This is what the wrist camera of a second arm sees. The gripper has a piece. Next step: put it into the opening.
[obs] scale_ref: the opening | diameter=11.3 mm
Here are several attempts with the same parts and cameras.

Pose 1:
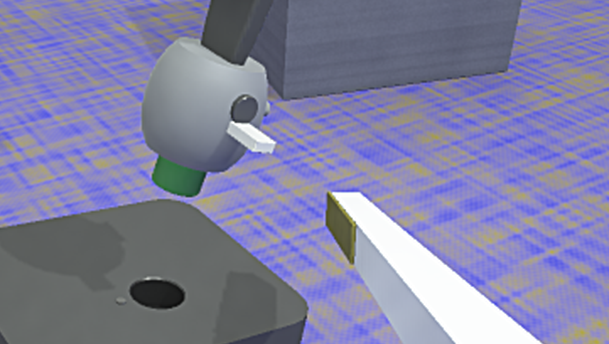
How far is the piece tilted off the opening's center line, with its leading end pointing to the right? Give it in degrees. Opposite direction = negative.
-12

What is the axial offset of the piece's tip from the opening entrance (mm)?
26

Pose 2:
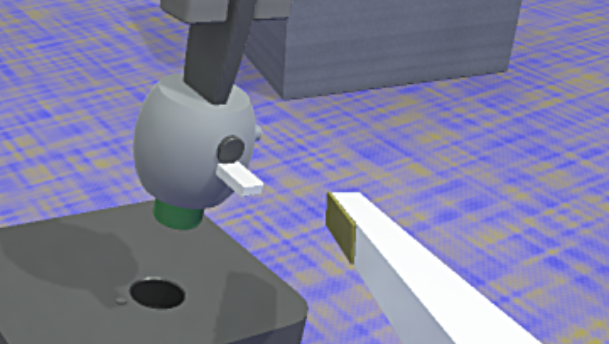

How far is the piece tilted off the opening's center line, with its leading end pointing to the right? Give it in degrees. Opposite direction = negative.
-4

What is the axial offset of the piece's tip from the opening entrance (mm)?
19

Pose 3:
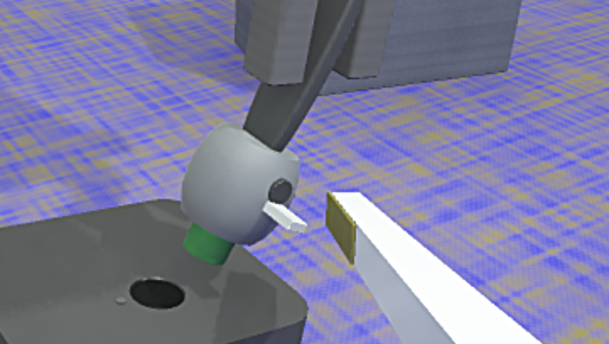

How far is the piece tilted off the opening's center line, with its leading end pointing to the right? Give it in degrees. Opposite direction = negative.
-18

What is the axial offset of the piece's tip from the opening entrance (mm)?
8

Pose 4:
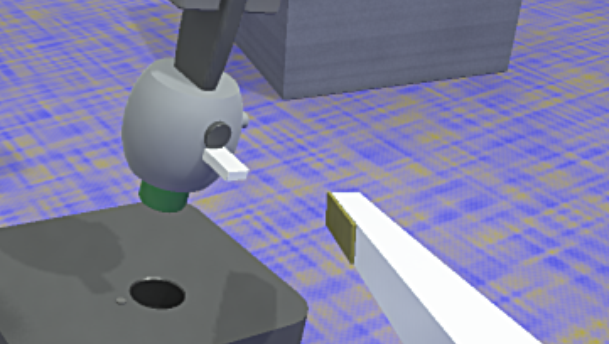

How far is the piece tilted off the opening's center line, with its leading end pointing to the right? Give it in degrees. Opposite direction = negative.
-7

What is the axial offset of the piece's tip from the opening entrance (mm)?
21

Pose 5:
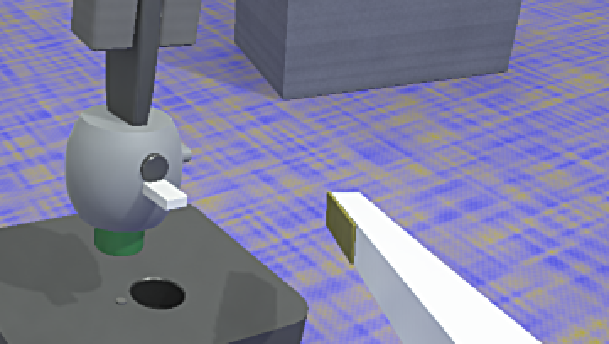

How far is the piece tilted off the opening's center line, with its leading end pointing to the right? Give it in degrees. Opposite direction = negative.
2

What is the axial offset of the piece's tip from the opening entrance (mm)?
12

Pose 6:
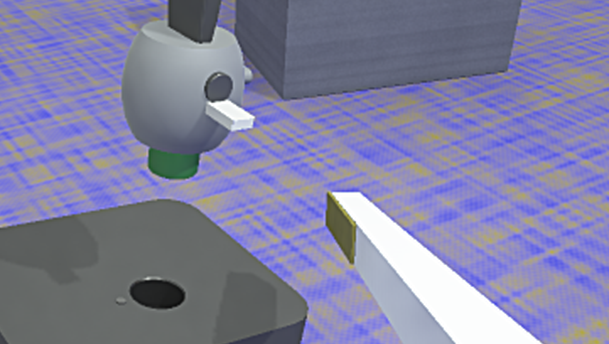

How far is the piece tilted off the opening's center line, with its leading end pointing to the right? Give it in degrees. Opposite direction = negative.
0

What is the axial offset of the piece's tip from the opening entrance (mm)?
29

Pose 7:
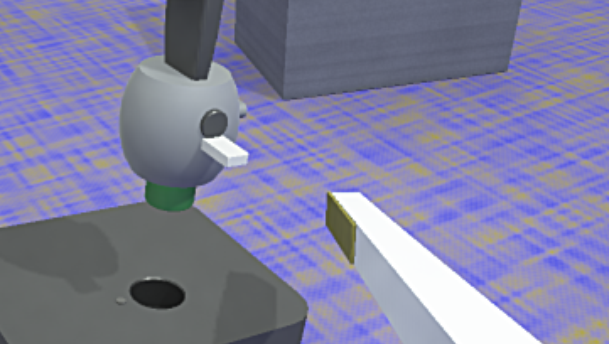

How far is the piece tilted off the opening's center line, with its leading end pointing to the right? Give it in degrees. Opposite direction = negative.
0

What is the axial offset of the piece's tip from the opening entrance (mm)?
22

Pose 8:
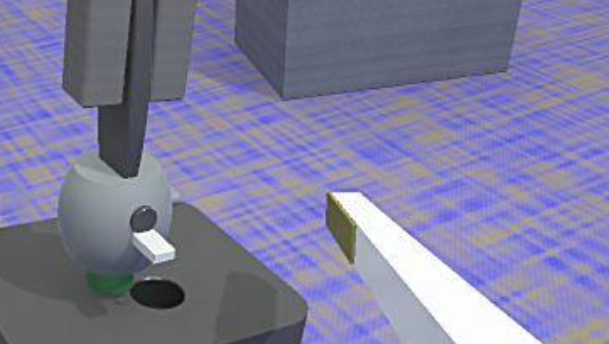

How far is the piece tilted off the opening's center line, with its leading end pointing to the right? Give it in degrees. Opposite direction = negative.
1

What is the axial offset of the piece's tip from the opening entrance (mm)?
2
